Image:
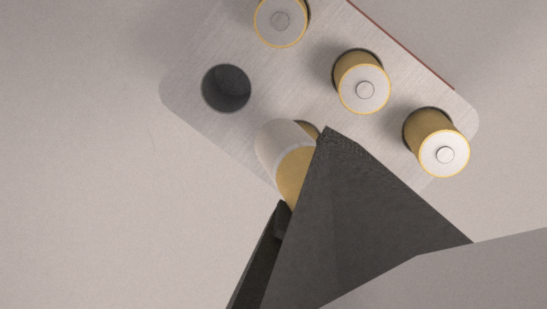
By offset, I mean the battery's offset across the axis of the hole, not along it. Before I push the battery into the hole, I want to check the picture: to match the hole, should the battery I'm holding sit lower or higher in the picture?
higher
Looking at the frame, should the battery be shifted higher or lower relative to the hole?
Higher
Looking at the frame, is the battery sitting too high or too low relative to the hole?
Too low
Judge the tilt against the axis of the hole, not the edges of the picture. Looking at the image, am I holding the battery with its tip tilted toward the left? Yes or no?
Yes
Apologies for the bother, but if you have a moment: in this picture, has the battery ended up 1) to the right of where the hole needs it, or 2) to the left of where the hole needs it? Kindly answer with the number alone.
1
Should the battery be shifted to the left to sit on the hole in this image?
Yes
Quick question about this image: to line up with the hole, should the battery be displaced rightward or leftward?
It should be displaced leftward.
